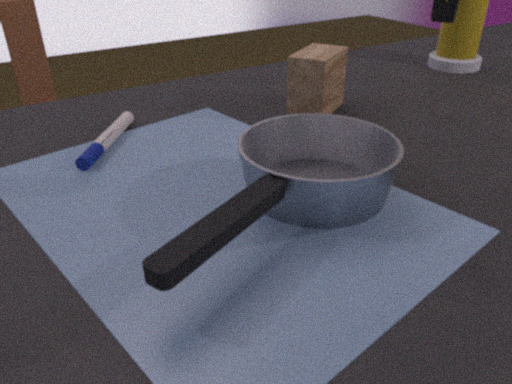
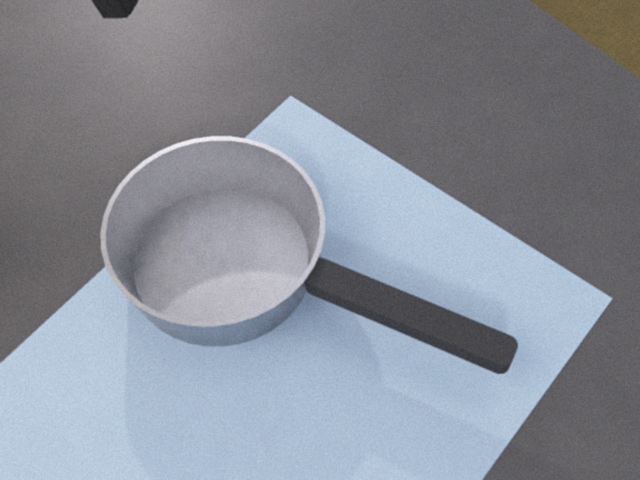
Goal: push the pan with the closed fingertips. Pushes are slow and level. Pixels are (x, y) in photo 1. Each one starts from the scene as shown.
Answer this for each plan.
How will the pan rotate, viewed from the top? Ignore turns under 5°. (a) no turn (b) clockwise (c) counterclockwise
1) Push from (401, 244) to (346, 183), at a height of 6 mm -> c
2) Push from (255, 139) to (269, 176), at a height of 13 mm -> c
